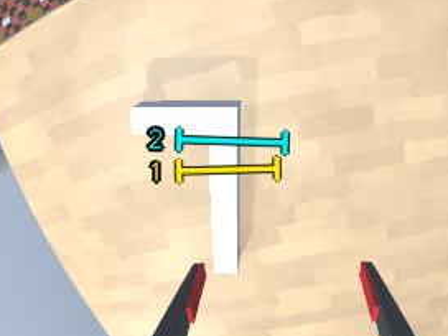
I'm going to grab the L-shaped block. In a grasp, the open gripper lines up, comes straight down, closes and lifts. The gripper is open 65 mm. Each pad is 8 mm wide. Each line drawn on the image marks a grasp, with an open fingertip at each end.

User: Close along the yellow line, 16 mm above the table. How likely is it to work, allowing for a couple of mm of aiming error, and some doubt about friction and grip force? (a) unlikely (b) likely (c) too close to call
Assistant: b
